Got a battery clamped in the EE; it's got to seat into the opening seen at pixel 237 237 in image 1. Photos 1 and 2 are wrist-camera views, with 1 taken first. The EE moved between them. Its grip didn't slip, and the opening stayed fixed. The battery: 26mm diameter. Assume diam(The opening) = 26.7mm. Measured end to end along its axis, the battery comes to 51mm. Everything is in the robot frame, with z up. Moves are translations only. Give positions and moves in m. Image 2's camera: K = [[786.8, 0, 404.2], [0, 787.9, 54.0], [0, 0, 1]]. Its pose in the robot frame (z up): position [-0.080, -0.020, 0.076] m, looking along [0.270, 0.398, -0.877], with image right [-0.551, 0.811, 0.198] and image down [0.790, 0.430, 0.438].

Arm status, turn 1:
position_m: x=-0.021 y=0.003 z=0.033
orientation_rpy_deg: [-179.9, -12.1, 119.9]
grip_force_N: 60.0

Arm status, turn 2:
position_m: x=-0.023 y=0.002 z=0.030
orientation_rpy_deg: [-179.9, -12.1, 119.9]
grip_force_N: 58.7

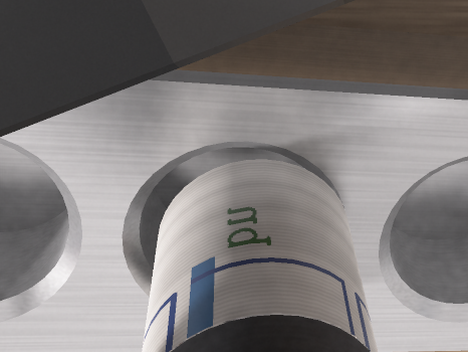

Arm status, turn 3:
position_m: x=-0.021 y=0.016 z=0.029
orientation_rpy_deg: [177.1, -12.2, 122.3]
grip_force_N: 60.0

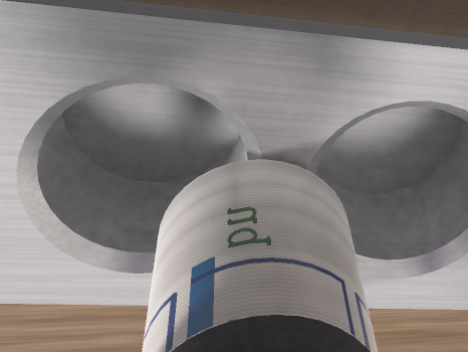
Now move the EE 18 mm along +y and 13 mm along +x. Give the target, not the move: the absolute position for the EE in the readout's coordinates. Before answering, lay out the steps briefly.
Now at x=-0.021 y=0.016 z=0.029
Move by x=0.013 y=0.018 z=0.000
x: -0.021 + 0.013 = -0.008
y: 0.016 + 0.018 = 0.034
z: 0.029 + 0.000 = 0.029
So: x=-0.008 y=0.034 z=0.029

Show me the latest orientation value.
[177.1, -12.2, 122.3]
